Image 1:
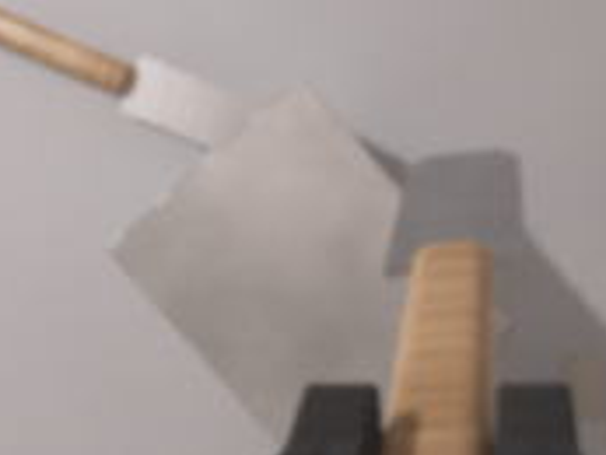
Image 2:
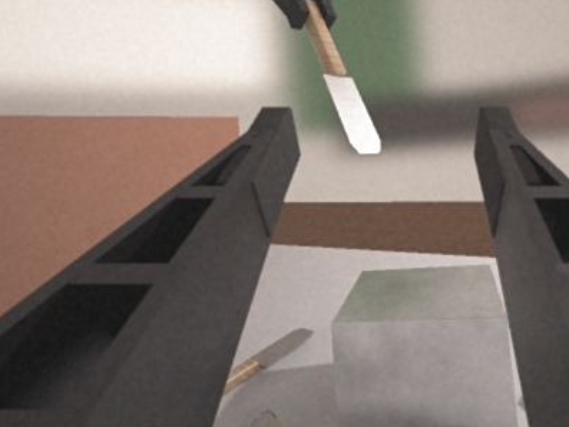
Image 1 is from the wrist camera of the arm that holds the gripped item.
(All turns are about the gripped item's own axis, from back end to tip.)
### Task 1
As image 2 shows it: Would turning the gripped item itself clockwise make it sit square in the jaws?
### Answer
no
